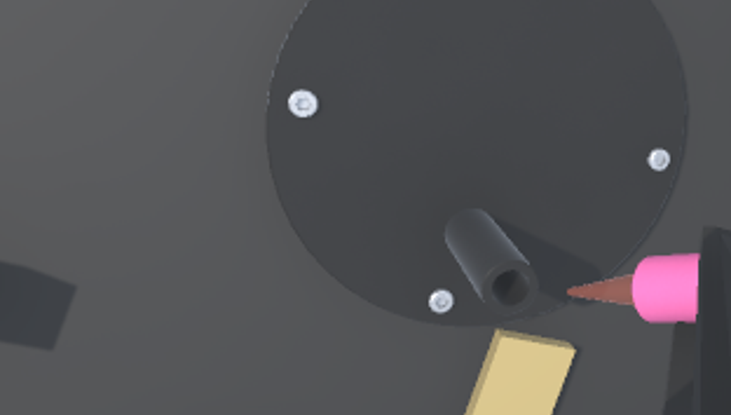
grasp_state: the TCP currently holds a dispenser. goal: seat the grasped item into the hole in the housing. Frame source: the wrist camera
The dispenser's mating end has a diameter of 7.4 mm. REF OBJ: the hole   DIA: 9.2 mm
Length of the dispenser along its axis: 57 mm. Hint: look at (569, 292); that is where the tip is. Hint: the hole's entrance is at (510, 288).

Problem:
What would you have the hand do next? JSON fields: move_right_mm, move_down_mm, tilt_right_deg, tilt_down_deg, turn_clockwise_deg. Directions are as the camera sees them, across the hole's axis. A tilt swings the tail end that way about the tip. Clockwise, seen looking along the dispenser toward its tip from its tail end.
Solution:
{"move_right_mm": -7.1, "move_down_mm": 6.9, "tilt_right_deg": -29, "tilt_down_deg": 16, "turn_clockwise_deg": 0}
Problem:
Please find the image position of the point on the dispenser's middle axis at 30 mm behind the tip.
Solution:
(683, 288)
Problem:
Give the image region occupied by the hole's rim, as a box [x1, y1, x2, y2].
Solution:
[491, 270, 529, 306]
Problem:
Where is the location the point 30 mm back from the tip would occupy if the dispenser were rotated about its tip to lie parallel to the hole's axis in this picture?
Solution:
(624, 353)
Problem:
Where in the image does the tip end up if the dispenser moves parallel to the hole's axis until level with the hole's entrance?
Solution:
(538, 256)
